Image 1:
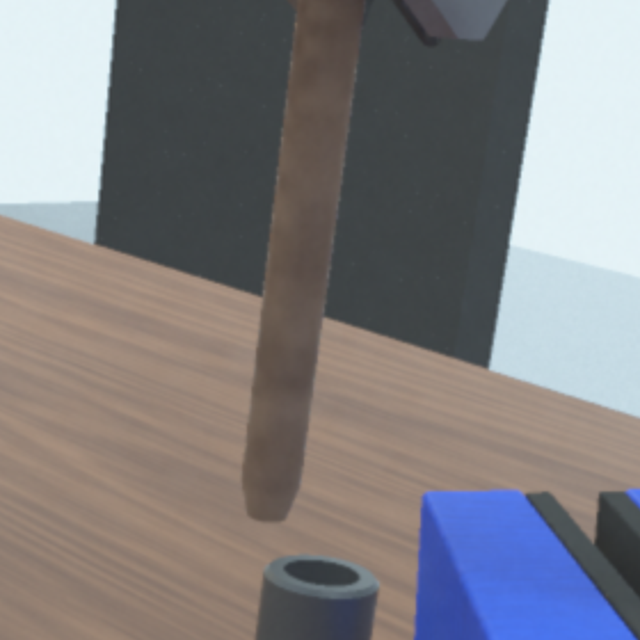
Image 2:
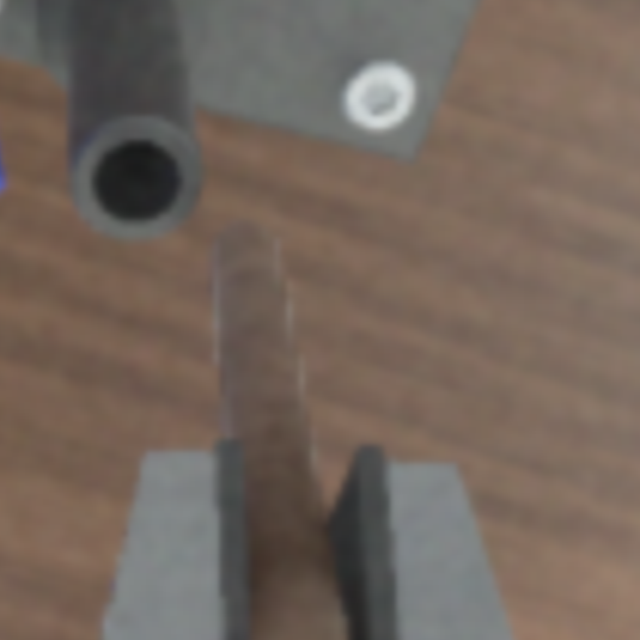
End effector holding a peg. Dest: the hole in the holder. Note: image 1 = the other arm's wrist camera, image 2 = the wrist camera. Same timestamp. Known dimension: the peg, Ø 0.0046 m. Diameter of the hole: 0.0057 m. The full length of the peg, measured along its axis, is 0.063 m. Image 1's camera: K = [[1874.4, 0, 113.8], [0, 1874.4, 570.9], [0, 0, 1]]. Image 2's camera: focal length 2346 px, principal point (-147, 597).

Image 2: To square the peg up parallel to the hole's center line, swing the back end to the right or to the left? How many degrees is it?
1.2° right
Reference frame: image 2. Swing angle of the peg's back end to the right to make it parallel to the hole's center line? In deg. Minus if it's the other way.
1.2
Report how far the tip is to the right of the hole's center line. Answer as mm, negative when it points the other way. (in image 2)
6.2
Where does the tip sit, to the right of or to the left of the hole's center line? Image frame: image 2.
right
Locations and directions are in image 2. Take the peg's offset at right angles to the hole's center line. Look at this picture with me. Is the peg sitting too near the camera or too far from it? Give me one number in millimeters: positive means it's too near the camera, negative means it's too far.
-4.4 mm
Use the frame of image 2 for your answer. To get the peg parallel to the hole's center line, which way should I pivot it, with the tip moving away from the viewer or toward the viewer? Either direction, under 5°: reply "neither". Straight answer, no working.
neither
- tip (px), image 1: (266, 514)
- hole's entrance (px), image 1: (322, 572)
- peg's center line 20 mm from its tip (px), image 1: (298, 261)
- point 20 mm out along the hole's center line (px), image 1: (358, 308)
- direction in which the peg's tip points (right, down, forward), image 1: [-0.08, 0.91, 0.40]
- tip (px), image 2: (243, 242)
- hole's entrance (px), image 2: (136, 182)
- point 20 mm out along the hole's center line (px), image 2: (149, 319)
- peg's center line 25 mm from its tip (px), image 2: (264, 404)
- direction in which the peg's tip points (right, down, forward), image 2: [0.10, -0.48, 0.87]
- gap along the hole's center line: 2.0 mm
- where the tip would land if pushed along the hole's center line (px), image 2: (241, 229)
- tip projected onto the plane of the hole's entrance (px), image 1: (263, 539)
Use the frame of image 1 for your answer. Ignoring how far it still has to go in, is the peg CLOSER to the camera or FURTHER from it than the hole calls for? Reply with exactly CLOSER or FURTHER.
FURTHER
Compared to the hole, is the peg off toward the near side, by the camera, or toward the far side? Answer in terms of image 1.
Toward the far side, 6.0 mm.
